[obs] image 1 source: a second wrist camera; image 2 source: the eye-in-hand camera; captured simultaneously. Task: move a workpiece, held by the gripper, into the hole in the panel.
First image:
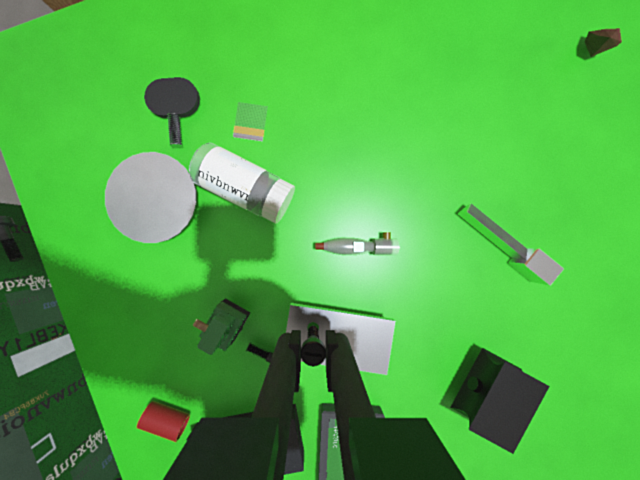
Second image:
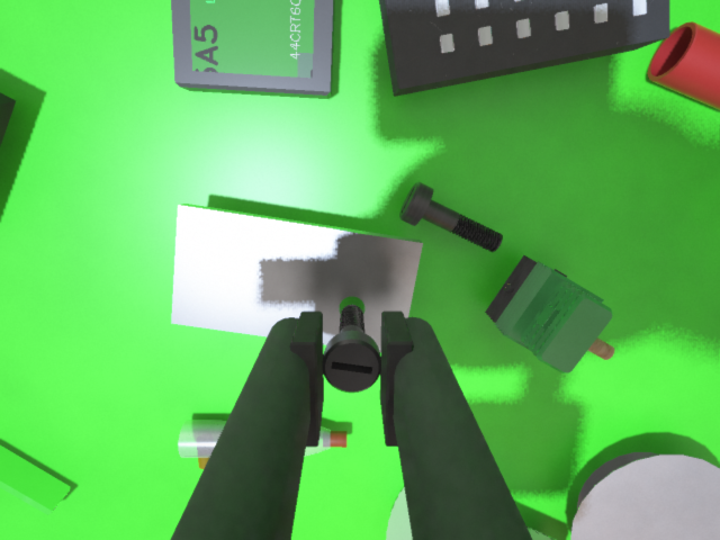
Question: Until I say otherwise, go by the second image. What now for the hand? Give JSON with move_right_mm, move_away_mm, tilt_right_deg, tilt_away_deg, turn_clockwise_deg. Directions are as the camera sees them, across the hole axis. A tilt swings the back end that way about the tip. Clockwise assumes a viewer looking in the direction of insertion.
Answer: {"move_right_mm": 0.0, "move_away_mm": -0.2, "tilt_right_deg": 0, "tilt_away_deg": 0, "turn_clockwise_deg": 0}

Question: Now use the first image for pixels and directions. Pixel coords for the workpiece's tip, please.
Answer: (313, 330)

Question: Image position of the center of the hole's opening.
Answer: (313, 328)

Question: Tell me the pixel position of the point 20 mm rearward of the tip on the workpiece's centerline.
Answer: (313, 342)

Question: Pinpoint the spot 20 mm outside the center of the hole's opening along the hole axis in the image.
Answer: (313, 338)

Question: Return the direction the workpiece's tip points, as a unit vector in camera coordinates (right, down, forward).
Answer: [0.00, 0.01, 1.00]

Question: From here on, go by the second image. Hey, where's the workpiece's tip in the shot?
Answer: (352, 315)

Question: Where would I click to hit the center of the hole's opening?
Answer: (352, 308)

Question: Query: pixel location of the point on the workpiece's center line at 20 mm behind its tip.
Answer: (351, 339)

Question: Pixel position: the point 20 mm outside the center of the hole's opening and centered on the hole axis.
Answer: (352, 331)

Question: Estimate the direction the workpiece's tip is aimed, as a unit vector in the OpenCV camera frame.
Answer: [-0.02, -0.24, 0.97]

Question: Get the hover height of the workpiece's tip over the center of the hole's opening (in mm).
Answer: 5.7 mm

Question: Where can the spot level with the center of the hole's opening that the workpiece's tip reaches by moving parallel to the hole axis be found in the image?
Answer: (352, 309)

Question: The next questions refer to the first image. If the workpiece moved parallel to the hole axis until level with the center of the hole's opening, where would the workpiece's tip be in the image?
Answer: (313, 327)
